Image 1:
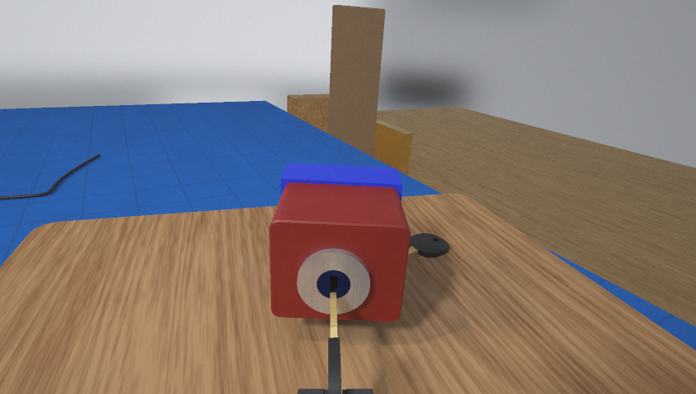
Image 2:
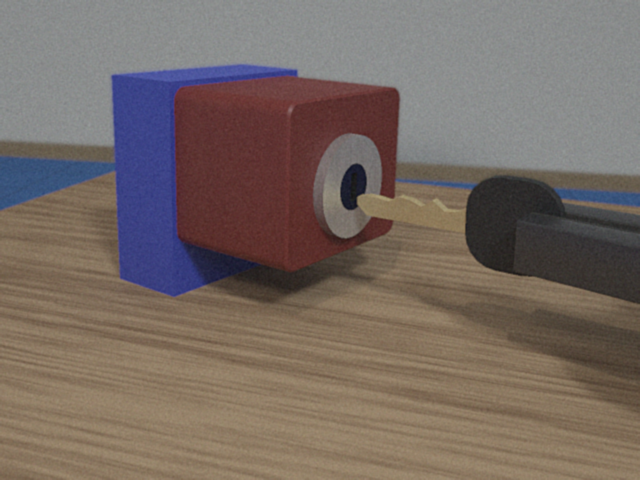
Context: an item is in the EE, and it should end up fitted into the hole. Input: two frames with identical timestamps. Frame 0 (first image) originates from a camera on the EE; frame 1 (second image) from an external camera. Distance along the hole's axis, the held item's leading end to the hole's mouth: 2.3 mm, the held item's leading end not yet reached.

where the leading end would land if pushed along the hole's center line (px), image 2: (353, 198)
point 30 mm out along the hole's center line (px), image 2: (447, 205)
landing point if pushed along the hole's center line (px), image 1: (333, 291)
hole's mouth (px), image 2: (353, 186)
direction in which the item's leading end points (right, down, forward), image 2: [-0.83, -0.17, 0.54]
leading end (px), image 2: (359, 199)
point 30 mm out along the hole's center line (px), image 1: (330, 336)
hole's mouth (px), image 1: (333, 284)

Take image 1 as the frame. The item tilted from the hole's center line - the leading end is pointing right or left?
left

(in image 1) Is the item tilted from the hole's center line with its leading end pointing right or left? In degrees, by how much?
2.3 degrees left
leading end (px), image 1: (333, 294)

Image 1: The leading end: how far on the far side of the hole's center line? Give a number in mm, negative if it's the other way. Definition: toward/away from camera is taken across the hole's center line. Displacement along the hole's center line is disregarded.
3.3

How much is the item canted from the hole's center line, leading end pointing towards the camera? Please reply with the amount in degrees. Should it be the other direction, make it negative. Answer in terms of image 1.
-1.0

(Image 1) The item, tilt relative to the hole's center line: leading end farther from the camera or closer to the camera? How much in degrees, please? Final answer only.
1.0 degrees farther
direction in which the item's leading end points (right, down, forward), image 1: [-0.05, -0.37, 0.93]
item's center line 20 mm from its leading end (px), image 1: (333, 328)

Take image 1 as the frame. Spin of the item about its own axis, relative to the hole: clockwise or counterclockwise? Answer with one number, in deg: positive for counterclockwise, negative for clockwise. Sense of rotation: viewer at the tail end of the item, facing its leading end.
3.1

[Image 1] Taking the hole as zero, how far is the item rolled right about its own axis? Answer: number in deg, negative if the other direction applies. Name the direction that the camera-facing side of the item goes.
-3.1
